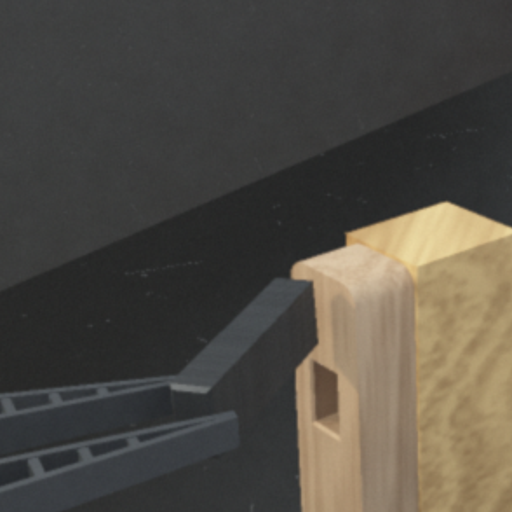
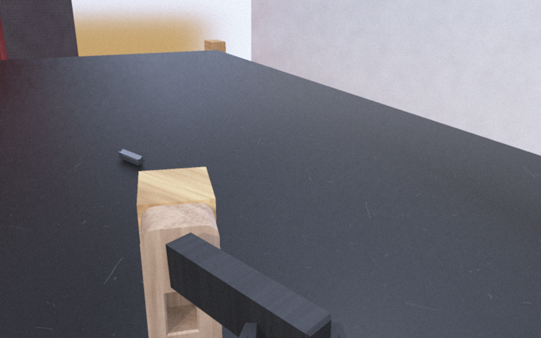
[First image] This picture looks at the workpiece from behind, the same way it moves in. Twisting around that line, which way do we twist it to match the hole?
Clockwise.
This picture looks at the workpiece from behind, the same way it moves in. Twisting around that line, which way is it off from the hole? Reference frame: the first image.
Counterclockwise.
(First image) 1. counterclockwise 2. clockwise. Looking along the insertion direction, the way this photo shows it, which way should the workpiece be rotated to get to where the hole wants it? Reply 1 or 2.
2
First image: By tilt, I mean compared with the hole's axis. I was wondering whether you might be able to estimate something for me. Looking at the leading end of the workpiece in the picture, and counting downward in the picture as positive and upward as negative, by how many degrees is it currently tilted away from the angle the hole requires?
-16°
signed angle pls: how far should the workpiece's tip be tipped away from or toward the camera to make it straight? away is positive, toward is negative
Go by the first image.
-28°
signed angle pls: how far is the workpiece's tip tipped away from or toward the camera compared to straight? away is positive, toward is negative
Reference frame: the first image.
+28°
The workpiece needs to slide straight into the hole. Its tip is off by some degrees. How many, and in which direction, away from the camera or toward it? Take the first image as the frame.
28 degrees, away from the camera.
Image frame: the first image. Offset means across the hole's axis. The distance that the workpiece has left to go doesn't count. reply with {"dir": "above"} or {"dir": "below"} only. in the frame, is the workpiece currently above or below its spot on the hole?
{"dir": "above"}
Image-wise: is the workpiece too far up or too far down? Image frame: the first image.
Too far up
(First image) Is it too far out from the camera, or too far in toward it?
Too far in toward the camera, 11 mm.
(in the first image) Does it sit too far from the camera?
No.
